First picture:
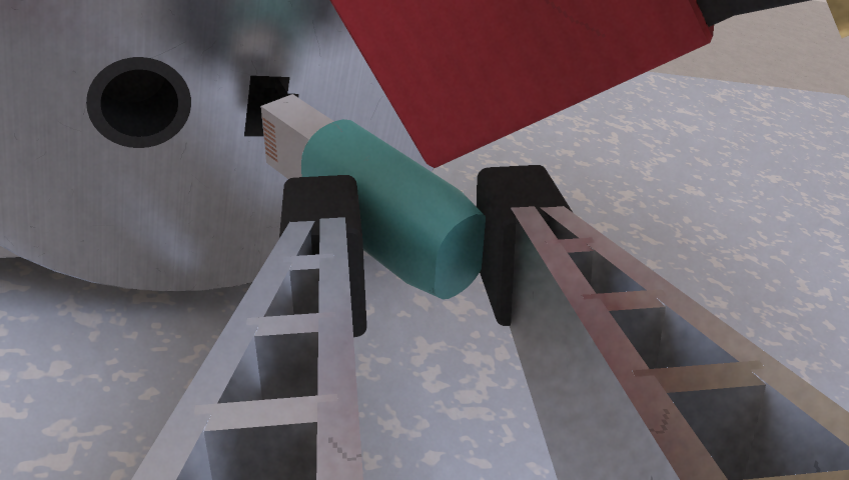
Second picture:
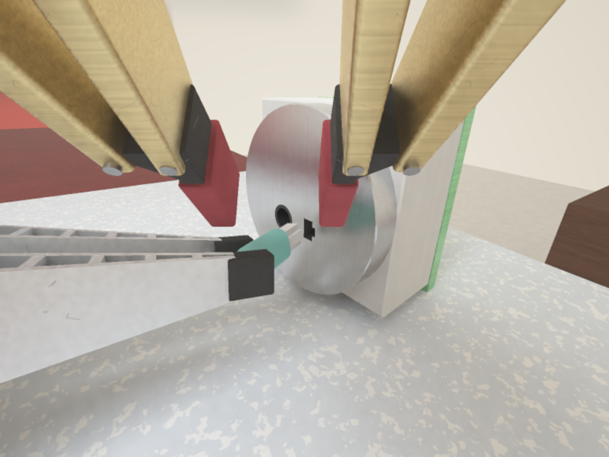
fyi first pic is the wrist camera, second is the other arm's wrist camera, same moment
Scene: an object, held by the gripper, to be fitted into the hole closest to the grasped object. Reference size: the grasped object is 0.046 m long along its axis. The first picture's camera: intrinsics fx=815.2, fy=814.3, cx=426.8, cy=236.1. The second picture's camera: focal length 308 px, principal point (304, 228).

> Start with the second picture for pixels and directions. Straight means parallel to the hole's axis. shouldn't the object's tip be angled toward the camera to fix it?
yes

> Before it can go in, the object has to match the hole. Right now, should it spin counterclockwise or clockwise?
clockwise

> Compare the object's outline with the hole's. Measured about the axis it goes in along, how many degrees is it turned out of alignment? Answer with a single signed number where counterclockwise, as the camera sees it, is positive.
+12.2 degrees
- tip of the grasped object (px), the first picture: (278, 128)
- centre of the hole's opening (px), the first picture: (266, 107)
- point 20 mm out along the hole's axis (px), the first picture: (295, 159)
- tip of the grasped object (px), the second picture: (294, 233)
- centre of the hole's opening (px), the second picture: (307, 229)
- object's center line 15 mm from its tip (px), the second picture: (279, 243)
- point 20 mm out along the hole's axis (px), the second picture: (280, 239)
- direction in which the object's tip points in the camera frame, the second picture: [0.46, -0.34, 0.82]
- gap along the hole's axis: 10 mm
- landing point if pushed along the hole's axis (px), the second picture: (307, 228)
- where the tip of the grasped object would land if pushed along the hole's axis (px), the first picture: (264, 103)
